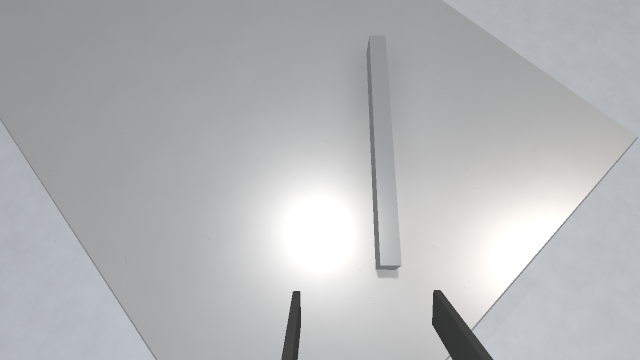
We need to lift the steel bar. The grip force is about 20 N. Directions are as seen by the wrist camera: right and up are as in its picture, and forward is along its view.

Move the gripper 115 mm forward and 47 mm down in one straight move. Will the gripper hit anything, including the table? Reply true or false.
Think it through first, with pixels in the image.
Path of the gripper's tip: (366, 307) to (347, 312)
Height above the table: 158 mm to 34 mm
Nothing is in the way.
Answer: false

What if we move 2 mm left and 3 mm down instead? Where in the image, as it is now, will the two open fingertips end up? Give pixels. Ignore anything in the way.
(295, 313) and (426, 312)

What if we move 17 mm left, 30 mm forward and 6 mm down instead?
(273, 298) and (383, 297)
